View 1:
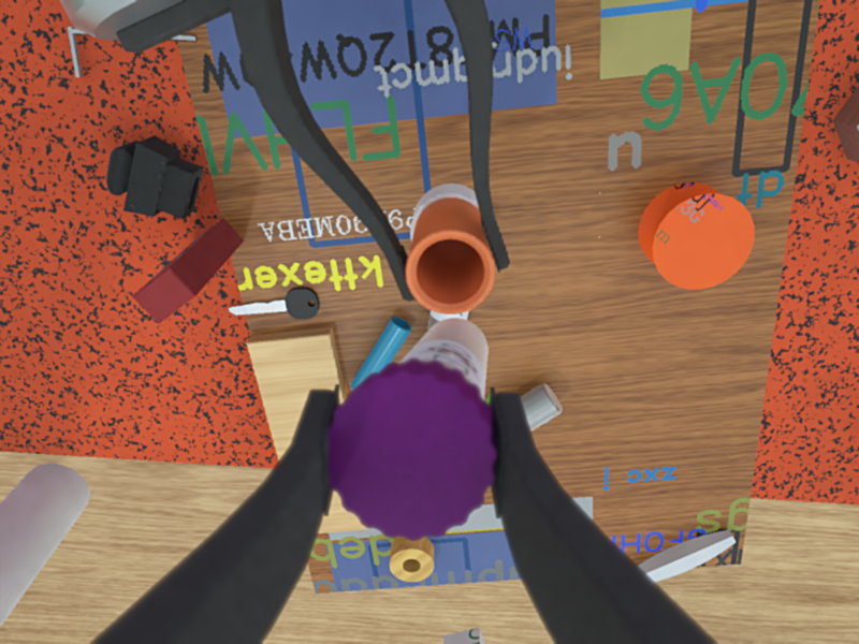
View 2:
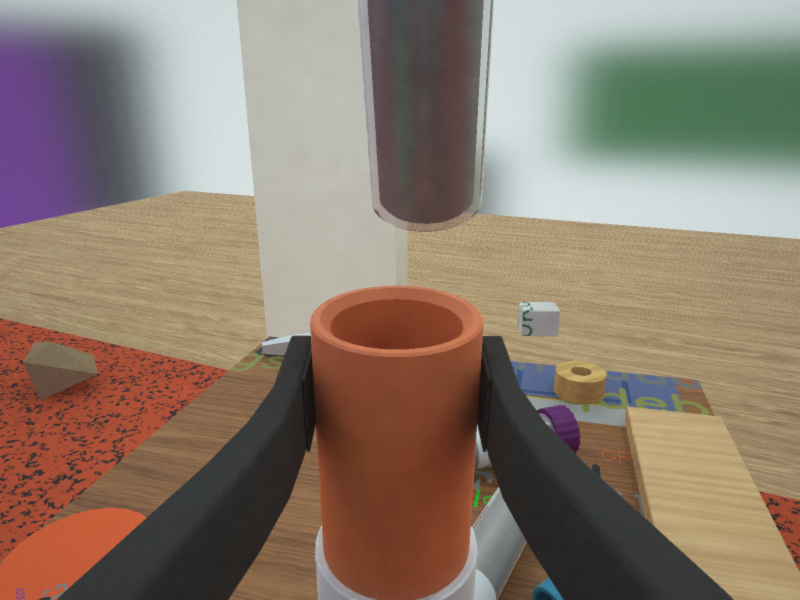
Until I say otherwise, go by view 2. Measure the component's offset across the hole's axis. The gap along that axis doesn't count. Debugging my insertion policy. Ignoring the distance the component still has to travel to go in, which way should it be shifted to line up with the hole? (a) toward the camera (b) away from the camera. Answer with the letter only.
a
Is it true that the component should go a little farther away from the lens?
No
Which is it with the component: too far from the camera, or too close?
Too far from the camera, 19.1 mm.
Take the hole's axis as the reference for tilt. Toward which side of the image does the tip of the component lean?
Right
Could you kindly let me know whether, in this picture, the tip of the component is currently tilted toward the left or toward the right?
The tip is tilted toward the right.
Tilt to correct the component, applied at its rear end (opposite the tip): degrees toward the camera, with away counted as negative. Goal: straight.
-17.4°
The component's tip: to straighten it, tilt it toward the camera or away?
Toward, by 17.4°.
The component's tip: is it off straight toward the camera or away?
Away, by 17.4°.
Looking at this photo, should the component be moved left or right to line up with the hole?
It should be moved left.
